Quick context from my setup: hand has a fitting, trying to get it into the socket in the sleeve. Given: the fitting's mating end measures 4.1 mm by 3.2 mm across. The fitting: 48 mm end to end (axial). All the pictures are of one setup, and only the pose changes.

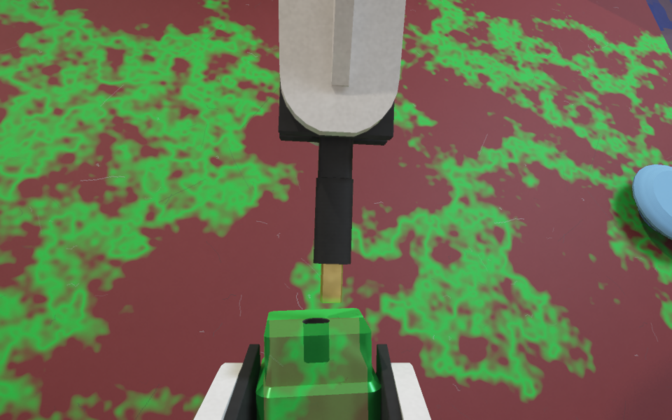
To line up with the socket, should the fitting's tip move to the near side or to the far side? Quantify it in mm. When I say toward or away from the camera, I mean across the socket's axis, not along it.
1.8 mm to the near side
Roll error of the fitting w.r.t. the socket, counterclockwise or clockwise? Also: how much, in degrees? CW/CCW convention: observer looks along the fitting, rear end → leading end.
0°
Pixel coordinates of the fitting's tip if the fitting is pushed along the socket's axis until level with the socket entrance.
(331, 318)
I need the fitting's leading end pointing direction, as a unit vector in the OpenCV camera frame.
[-0.03, 1.00, -0.04]

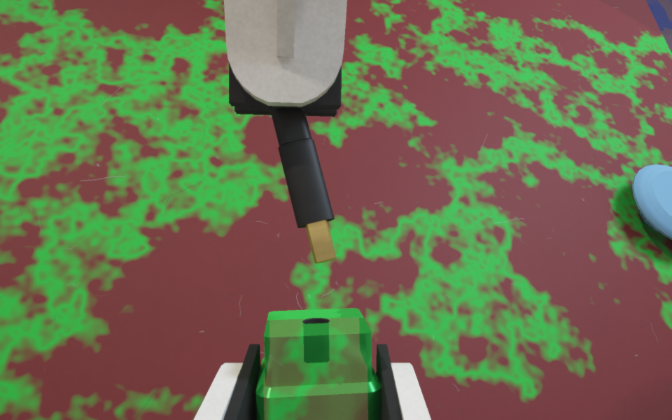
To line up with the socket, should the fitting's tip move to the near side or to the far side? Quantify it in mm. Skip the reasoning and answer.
0.0 mm
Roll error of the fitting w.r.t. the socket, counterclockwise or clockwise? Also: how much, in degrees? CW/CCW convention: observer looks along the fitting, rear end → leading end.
0°
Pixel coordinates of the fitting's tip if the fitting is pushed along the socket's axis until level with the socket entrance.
(326, 320)
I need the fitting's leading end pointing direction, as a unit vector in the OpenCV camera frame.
[0.25, 0.95, -0.20]

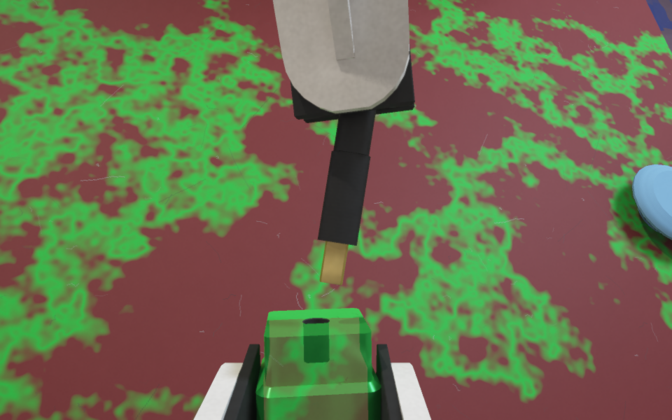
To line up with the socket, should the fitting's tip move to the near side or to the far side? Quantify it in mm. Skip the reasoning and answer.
3.1 mm to the far side
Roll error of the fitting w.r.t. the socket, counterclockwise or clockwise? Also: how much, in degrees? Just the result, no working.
8° clockwise
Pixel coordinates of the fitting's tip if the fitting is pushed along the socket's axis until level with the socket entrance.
(331, 325)
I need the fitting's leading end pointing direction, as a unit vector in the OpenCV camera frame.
[-0.16, 0.99, -0.05]
